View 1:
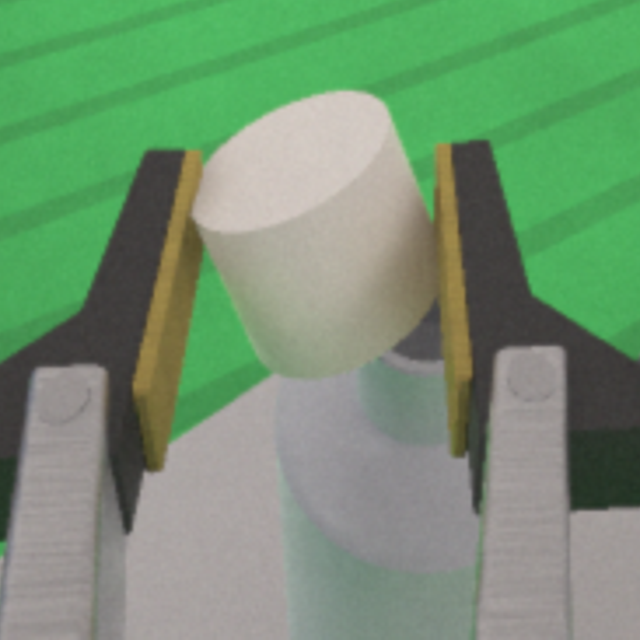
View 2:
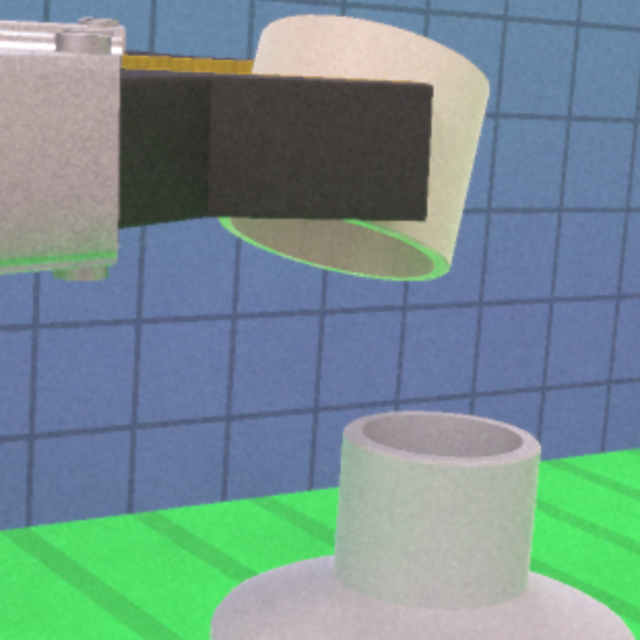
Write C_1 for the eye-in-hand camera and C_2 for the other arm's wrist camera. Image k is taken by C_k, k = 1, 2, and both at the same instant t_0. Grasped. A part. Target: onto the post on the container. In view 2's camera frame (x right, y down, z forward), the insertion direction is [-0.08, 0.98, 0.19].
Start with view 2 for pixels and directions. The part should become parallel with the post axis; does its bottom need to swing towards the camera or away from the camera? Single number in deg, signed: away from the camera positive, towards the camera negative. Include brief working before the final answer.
If it were straight, the part would be seen about 82° from end-on
It's seen about 103° from end-on
Its rear end leans 103 - 82 = 21° away from the camera, so its bottom points towards the camera
Final answer: 21
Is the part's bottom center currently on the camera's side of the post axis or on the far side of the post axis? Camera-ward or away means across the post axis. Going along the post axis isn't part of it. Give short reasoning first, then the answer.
View 2: bottom at (332, 244), post at (442, 434)
View 1: bottom at (349, 293), post at (426, 306)
Let g be the gap along the axis, d the offset away from view 2's camera, and s the offset to the right in view 2
s ≈ -12.9 mm
In view 2 it looks 19.0 mm out along the axis: 0.97 g + 0.25 d + 0.01 s = 19.0
In view 1 it looks -9.6 mm across the axis (right is positive): -1.0 d + 0.08 s = -9.6
Solving: g = 17.5 mm, d = 8.6 mm
Final answer: Far side
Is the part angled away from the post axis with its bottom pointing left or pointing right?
Left
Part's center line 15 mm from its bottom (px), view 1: (306, 192)
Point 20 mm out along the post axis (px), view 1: (429, 203)
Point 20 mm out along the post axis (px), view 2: (458, 242)
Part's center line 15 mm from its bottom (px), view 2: (364, 112)
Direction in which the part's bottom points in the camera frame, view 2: [-0.21, 0.96, -0.20]
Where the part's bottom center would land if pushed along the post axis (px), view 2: (321, 406)
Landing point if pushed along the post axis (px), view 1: (351, 386)
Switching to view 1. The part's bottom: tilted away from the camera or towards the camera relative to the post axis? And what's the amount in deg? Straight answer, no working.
12 deg towards
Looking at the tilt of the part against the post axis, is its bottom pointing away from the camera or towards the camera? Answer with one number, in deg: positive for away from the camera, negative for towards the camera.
-12
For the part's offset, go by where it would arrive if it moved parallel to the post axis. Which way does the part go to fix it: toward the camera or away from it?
Away from the camera, 11.6 mm.
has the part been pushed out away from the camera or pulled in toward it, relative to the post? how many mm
pulled in toward the camera, 11.6 mm
